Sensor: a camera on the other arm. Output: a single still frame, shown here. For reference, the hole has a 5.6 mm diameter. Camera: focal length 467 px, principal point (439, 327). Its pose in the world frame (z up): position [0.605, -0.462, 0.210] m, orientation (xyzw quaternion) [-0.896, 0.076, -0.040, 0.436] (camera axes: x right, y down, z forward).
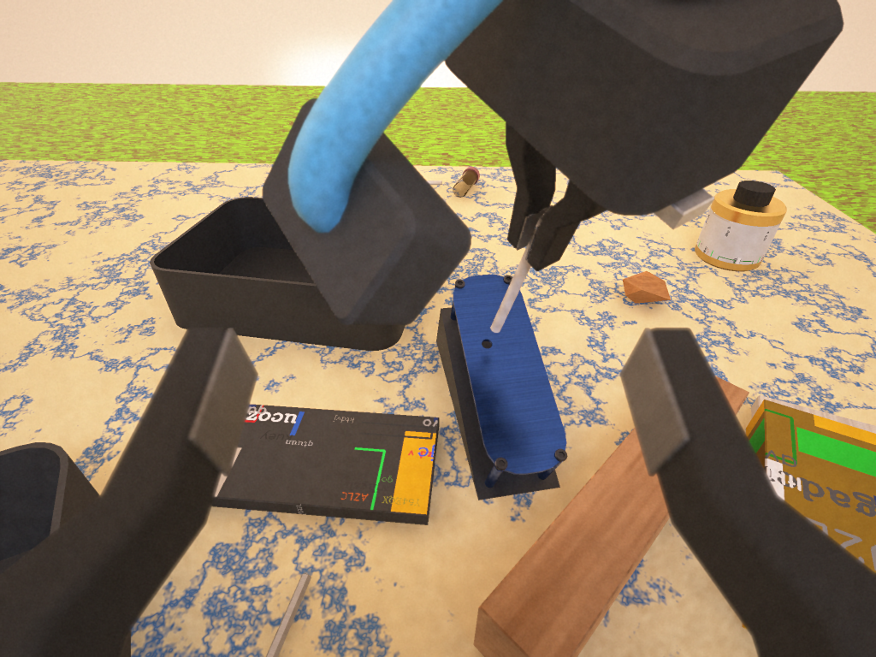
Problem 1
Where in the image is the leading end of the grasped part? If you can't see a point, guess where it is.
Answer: (495, 329)
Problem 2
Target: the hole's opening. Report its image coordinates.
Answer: (486, 343)
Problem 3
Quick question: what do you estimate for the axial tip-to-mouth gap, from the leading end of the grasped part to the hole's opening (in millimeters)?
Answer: 15.4 mm
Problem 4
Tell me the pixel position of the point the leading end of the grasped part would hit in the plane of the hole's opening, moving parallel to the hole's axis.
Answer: (490, 345)
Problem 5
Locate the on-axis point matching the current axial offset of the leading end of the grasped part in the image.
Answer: (491, 328)
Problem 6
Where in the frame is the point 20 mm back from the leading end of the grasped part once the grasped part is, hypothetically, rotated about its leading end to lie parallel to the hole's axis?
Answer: (502, 306)
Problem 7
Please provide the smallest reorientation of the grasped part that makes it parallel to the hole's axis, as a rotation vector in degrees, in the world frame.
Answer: [5, -8, -3]
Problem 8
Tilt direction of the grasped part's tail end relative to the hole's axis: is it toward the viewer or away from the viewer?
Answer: away
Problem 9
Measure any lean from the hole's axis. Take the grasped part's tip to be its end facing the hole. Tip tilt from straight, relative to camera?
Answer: 8° toward the camera.
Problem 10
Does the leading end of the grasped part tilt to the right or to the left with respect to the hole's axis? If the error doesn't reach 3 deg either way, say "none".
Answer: left
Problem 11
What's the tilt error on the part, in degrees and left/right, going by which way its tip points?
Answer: 5° left
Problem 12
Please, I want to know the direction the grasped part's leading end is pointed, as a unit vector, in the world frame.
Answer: [-0.14, 0.25, -0.96]
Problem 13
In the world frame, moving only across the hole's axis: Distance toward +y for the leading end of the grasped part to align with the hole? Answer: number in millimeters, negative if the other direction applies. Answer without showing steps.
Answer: 0.9
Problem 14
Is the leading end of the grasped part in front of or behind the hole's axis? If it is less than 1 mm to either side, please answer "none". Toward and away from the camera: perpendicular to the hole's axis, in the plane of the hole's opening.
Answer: none
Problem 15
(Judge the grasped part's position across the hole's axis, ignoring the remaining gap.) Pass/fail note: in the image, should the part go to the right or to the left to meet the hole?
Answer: To the left
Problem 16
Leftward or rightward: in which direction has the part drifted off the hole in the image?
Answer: Rightward
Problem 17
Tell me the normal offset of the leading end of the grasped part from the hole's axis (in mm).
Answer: 1.8 mm
